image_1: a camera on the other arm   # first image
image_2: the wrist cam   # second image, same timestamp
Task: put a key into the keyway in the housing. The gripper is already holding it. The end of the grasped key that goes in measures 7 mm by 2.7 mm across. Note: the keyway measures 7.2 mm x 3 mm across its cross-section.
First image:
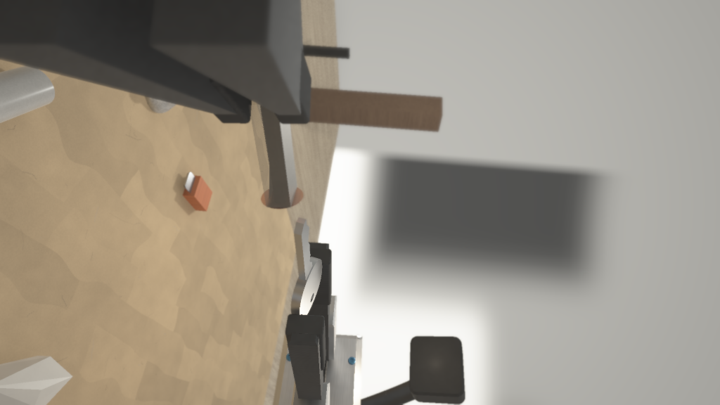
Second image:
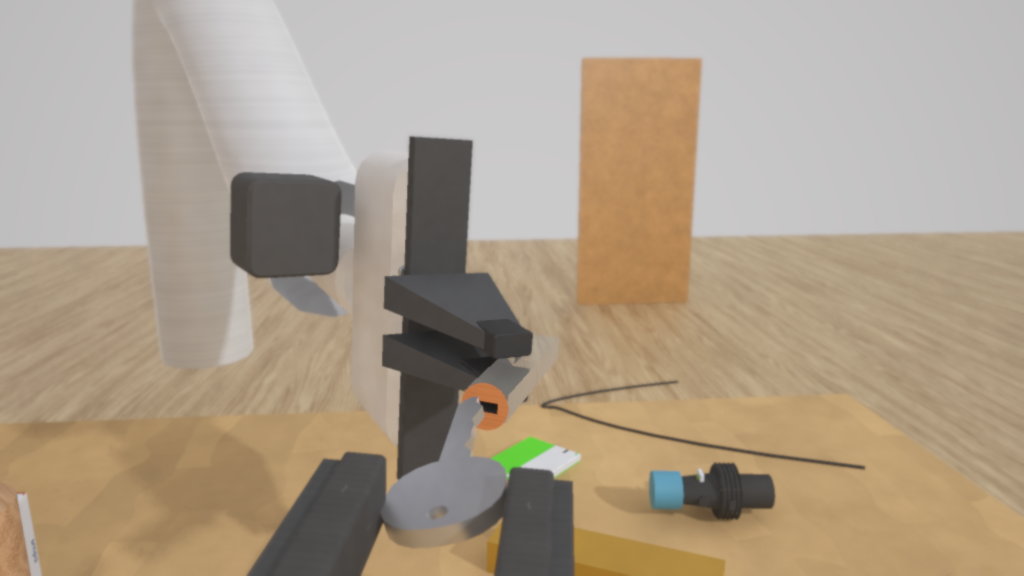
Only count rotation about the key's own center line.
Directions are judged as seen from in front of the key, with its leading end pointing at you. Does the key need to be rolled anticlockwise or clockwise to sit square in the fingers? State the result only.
anticlockwise
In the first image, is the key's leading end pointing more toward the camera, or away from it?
toward
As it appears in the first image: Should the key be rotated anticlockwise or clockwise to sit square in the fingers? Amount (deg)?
anticlockwise, 15 degrees
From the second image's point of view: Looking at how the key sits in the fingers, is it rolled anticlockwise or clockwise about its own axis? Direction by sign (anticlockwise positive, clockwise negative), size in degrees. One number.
15
